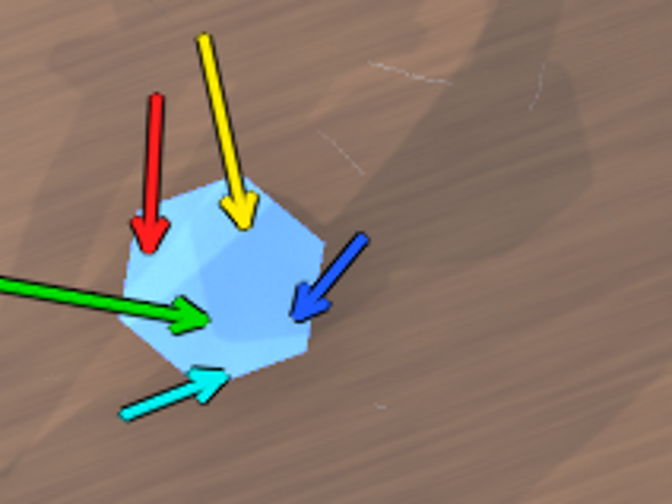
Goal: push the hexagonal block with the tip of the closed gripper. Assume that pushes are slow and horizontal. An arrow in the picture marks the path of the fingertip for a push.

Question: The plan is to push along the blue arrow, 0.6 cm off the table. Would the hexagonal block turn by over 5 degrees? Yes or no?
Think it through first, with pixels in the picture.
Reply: The push goes from (361, 238) to (298, 315).
In the picture, it goes mostly down.
The center of mass is at (220, 281).
The push's line passes right of the center of mass.
Pushing down, right of the center of mass, turns it clockwise.
Answer: Yes
